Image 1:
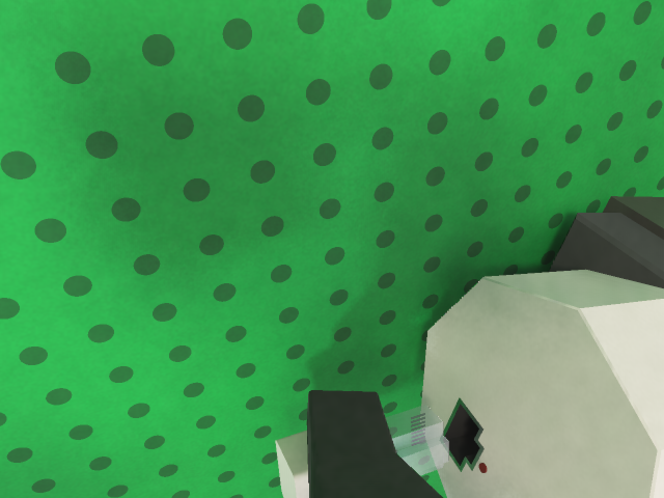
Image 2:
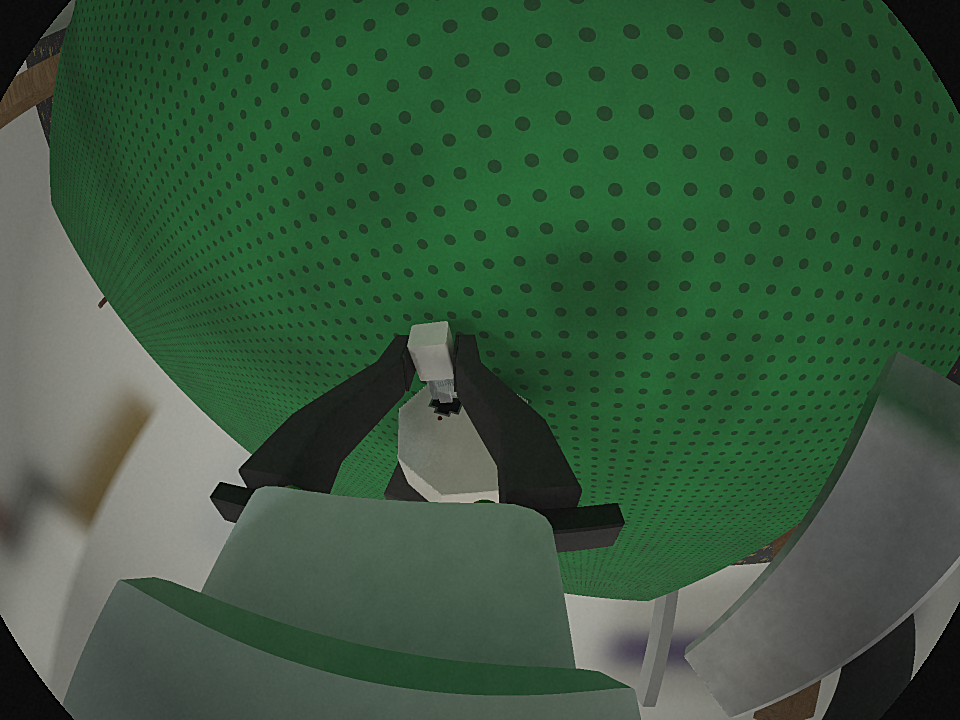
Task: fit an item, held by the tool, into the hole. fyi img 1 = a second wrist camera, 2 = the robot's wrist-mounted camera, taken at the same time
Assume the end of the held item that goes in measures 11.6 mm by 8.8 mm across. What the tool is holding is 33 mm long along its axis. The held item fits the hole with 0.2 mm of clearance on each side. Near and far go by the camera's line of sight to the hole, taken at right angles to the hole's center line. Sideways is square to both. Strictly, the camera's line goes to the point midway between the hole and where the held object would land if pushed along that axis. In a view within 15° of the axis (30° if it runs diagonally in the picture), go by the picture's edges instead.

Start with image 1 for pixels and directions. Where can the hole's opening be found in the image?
x=460, y=434
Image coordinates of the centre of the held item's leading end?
x=435, y=435
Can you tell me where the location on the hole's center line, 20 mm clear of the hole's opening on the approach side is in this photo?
x=381, y=453
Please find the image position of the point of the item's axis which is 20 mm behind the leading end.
x=349, y=464
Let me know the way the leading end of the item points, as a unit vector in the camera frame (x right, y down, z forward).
[0.93, -0.18, 0.33]
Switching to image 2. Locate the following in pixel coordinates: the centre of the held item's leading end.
x=447, y=392
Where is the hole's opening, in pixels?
x=446, y=402
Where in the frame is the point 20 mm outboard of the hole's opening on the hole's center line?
x=444, y=374
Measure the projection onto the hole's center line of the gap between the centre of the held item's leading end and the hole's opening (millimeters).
6
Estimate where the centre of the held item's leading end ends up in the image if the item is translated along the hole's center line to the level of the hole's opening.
x=447, y=400
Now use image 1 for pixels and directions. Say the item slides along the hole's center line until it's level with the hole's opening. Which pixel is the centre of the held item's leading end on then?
x=457, y=430
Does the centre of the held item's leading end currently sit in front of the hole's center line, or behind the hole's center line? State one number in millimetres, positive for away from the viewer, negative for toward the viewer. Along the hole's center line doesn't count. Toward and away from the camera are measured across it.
1
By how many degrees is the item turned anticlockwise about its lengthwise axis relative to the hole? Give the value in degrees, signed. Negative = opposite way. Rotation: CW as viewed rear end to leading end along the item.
16.6
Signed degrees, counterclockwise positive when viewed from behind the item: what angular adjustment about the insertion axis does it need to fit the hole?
-16.6
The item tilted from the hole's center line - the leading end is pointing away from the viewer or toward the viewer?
Toward
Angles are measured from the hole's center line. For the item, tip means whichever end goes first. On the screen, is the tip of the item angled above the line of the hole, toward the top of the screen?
Yes
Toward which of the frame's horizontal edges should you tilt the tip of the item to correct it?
Toward the bottom edge
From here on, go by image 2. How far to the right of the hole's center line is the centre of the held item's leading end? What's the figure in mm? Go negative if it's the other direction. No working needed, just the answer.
0
